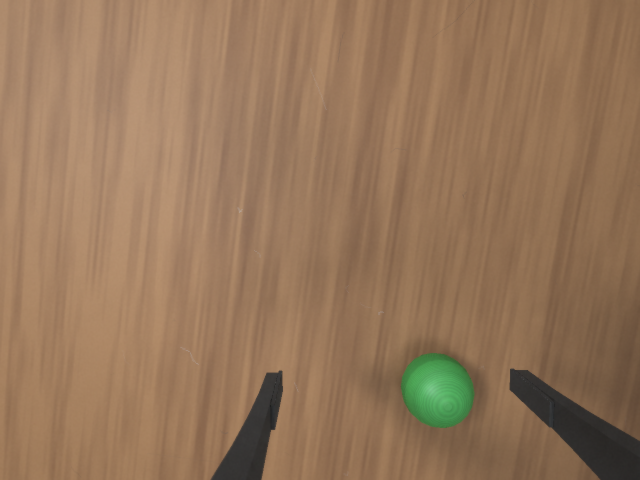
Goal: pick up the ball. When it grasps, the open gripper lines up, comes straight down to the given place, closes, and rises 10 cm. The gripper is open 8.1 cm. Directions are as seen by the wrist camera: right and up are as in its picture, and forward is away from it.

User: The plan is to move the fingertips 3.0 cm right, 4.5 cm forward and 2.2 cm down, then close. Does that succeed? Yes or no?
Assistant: Yes

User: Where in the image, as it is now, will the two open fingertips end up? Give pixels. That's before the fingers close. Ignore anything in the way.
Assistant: [356, 392] and [526, 391]

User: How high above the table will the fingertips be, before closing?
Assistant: 1.9 cm
